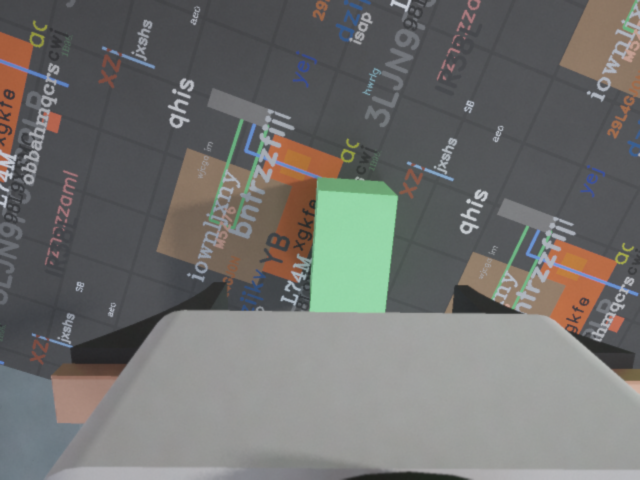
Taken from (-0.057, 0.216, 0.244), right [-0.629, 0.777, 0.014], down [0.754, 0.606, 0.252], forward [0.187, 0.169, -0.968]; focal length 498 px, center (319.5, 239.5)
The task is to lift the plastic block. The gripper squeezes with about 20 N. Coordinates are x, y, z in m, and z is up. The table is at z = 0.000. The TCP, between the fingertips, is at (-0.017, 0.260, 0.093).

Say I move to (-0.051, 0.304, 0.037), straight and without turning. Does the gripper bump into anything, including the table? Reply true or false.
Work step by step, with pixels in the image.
Path of the gripper's tip: (340, 298) to (461, 254)
Height above the table: 0.093 m to 0.037 m
After 0.073 m, a finger hits the plastic block at (360, 266).
Answer: true

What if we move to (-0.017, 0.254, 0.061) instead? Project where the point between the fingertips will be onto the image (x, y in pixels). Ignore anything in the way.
(325, 259)

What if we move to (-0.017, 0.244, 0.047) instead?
(304, 234)

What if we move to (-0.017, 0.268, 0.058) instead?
(352, 278)

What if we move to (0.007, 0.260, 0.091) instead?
(295, 348)

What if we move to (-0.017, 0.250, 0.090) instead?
(317, 277)

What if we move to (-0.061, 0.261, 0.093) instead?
(434, 196)

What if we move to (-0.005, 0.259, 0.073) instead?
(317, 300)

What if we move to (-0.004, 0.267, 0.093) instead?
(331, 341)
